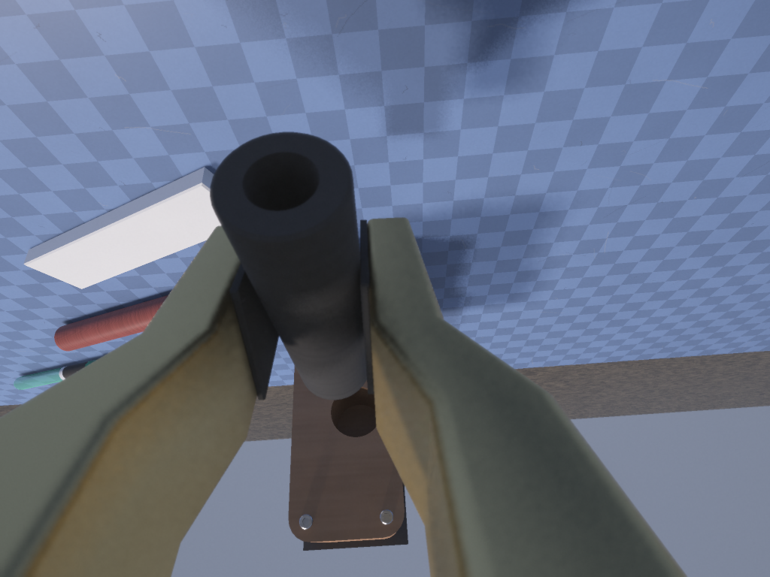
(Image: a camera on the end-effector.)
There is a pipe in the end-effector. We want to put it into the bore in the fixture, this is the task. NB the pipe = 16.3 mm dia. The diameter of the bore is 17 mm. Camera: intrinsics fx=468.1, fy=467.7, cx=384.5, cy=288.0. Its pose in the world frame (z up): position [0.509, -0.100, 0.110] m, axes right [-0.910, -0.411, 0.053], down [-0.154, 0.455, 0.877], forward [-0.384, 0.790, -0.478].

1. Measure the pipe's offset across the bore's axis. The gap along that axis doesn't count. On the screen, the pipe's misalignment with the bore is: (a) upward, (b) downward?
(b) downward
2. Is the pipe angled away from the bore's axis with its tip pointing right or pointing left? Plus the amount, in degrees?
0 degrees
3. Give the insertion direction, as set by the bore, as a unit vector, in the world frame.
[-0.41, 0.91, 0.00]
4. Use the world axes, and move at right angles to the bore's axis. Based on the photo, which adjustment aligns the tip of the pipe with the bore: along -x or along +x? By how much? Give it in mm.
1.7 mm -x
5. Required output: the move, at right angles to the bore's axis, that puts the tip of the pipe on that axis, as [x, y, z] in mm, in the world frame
[-1.7, -0.8, -2.4]
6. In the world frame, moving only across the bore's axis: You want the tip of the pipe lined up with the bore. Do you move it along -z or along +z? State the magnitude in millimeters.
2.4 mm -z
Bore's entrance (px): (356, 411)
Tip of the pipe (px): (335, 365)
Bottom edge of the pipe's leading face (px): (333, 399)
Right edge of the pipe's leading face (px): (370, 365)
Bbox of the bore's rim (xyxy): [331, 386, 381, 437]
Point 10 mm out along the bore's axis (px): (354, 403)
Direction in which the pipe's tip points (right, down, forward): [0.00, 0.48, 0.88]
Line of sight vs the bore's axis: 14 degrees
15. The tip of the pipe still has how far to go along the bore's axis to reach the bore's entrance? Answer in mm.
Hard to tell when looking along the axis: about 49 to 66 mm. A look from the side would settle it.
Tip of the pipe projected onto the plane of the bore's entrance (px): (350, 418)
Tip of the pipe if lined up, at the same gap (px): (343, 355)
